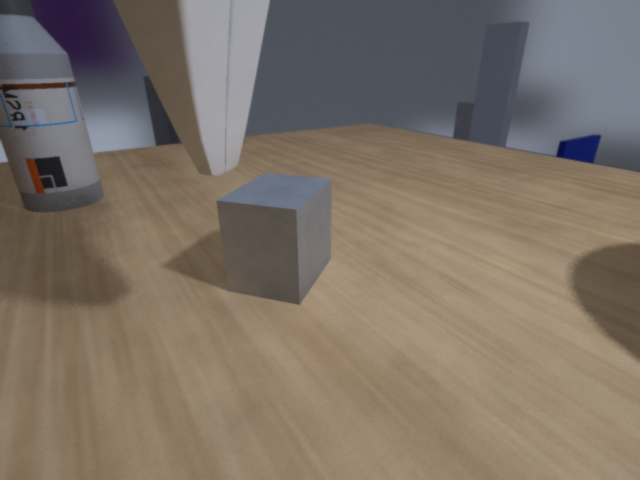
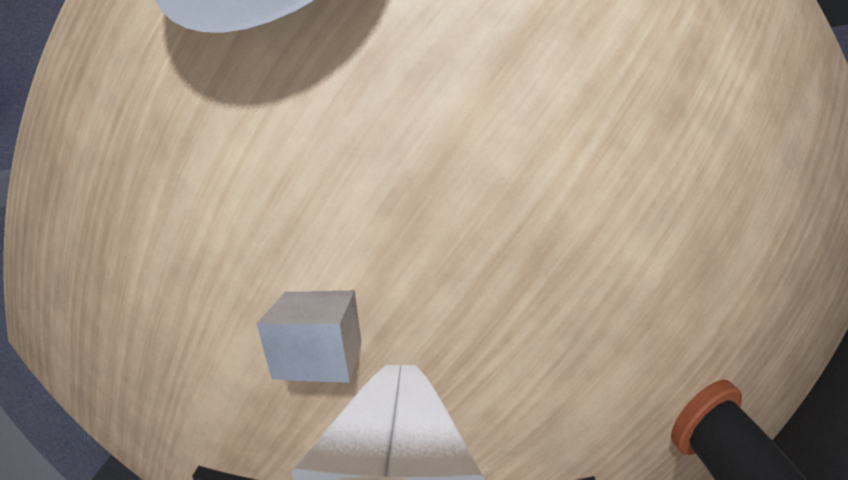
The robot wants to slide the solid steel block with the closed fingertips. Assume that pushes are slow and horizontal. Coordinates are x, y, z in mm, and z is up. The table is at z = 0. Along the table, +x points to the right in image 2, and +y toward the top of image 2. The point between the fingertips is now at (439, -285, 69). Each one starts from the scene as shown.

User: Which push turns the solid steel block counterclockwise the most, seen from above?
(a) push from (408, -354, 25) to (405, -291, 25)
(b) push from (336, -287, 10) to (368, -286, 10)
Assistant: (a)
